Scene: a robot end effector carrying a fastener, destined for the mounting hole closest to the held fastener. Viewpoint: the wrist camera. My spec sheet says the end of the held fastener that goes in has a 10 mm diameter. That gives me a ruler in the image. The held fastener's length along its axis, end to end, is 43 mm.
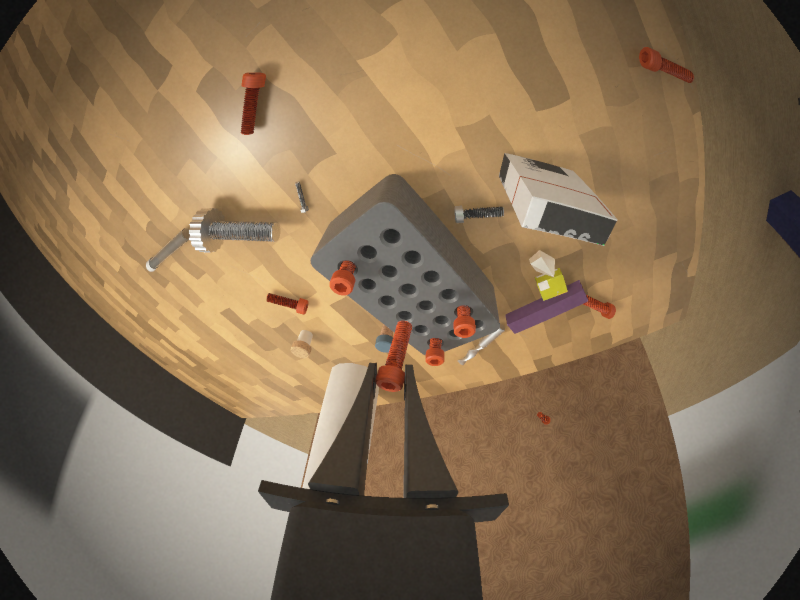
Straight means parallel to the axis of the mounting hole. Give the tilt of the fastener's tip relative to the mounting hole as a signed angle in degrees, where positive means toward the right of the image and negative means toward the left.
+6°
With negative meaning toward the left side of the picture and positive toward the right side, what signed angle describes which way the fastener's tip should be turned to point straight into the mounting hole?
-6°
